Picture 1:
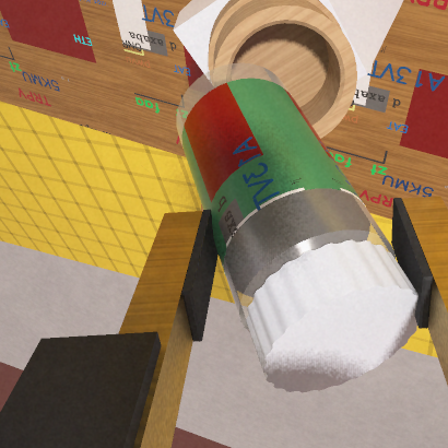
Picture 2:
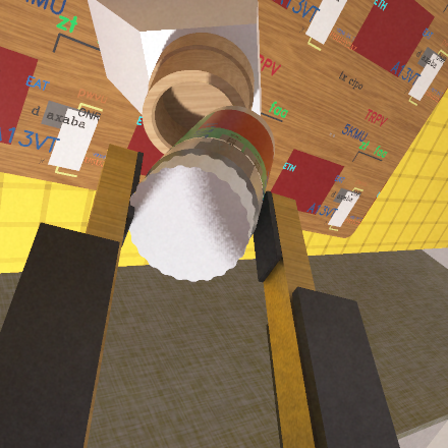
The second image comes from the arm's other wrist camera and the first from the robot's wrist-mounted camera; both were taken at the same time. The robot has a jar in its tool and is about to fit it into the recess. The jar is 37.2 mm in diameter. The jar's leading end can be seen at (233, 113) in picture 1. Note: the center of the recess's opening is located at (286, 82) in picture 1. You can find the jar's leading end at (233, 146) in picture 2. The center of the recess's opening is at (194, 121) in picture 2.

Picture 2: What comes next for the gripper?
Tilt the jar's tail end 8° right and 16° farther from the camera, pivoting on its leading end. Shift the jar 20 mm left and 1 mm closer to the camera. Then push it straight in.
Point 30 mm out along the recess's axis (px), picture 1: (298, 112)
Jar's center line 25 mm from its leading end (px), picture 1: (256, 160)
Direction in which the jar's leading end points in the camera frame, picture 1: [-0.34, -0.65, 0.67]
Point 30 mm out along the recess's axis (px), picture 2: (186, 156)
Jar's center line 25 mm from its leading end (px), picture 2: (224, 162)
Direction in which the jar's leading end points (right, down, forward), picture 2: [0.19, -0.38, 0.91]
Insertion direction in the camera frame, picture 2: [0.09, -0.64, 0.76]
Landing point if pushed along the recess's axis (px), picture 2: (235, 129)
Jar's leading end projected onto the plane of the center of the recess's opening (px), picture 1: (232, 98)
